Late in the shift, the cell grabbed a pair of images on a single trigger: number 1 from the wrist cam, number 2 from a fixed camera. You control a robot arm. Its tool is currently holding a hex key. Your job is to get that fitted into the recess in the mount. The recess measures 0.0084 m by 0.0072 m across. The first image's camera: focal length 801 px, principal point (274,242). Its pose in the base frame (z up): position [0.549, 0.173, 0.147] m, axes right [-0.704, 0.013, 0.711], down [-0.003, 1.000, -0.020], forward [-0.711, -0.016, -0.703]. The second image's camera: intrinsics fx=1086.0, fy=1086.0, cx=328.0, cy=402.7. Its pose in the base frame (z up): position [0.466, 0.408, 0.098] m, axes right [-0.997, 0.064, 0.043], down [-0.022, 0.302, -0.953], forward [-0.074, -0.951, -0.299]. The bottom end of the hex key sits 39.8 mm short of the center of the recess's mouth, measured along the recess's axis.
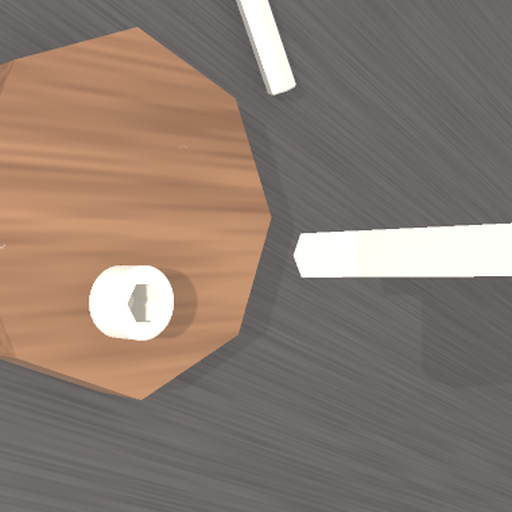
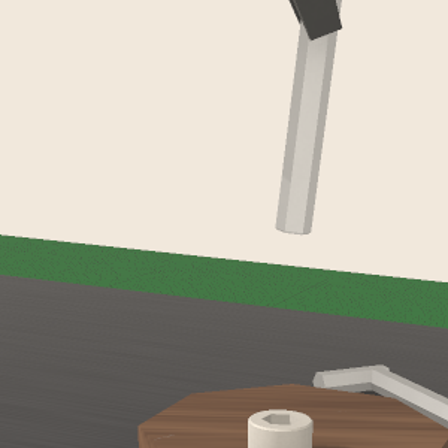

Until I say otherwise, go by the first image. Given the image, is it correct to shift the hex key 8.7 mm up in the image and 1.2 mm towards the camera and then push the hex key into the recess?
Not yet. That move goes the wrong way. Tilt the hex key's rear end 5° towards the camera, pivoting on its tip. Shift the hex key 8.7 mm down in the image and 1.2 mm towards the camera. Then push it straight in.
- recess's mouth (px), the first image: (145,302)
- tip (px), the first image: (306,255)
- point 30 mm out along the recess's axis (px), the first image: (255,308)
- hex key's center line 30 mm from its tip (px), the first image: (488,250)
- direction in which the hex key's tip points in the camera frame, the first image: [-0.77, 0.03, 0.63]
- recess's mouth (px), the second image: (280,419)
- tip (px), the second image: (292,232)
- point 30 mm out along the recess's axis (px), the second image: (284,284)
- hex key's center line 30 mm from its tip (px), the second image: (311,88)
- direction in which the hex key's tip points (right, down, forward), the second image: [-0.14, 0.95, 0.28]
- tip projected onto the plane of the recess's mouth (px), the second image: (287,407)
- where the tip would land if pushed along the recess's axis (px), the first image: (152,257)
